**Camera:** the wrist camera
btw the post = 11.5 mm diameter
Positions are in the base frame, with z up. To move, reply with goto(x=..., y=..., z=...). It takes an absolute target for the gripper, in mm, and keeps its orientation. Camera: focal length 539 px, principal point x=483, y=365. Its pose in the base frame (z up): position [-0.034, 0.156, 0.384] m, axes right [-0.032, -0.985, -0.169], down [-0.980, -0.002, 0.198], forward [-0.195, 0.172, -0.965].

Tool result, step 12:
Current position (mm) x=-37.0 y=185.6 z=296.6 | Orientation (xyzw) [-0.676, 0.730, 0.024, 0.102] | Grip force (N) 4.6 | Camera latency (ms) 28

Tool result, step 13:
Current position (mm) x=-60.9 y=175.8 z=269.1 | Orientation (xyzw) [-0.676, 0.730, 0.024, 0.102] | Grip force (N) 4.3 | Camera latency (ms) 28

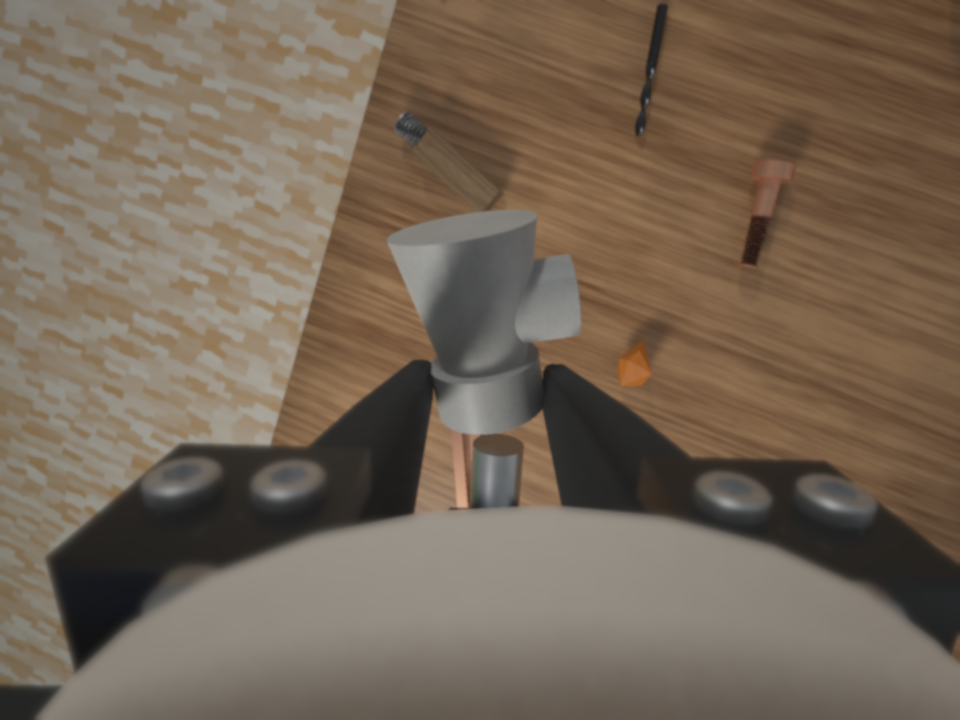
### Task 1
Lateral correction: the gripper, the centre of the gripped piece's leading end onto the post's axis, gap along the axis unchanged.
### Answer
goto(x=-61.2, y=173.8, z=269.9)

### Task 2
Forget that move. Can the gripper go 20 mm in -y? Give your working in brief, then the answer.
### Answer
Now at x=-60.9 y=175.8 z=269.1
Move by x=0.0 y=-20.0 z=0.0
x: -60.9 + 0.0 = -60.9
y: 175.8 - 20.0 = 155.8
z: 269.1 + 0.0 = 269.1
=> goto(x=-60.9, y=155.8, z=269.1)

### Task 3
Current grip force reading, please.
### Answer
4.3 N

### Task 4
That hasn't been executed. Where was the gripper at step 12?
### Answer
x=-37.0 y=185.6 z=296.6
